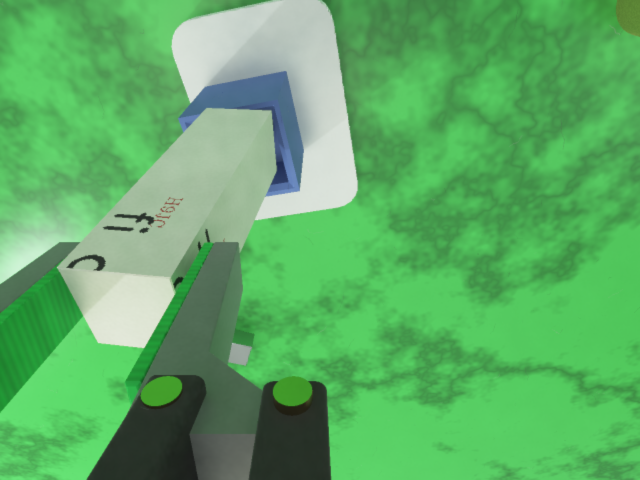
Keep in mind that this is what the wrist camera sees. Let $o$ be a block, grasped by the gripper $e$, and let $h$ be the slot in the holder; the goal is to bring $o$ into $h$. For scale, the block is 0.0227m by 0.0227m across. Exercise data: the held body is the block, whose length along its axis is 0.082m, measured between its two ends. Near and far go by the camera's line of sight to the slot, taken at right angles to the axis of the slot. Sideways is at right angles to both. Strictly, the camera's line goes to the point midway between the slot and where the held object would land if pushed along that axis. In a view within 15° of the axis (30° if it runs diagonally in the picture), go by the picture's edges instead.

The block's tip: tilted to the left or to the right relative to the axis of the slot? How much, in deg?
Right, 5°
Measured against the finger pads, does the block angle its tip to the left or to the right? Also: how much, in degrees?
Right, 8°
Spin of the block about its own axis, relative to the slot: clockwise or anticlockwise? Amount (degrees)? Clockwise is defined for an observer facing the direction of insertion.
Clockwise, 10°
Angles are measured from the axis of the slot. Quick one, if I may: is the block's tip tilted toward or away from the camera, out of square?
Toward
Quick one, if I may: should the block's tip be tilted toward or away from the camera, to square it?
Away
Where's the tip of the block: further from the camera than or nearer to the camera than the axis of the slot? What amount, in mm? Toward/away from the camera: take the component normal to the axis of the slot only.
Nearer, 8.3 mm
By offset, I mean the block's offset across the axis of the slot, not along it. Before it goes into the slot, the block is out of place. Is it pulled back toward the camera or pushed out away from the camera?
Pulled back
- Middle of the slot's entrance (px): [242, 156]
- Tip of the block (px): [243, 140]
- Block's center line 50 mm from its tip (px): [189, 222]
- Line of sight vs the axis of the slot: 26°
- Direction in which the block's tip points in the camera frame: [0.14, -0.62, 0.78]
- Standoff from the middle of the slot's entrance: 4.4 mm
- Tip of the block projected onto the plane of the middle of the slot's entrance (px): [245, 135]
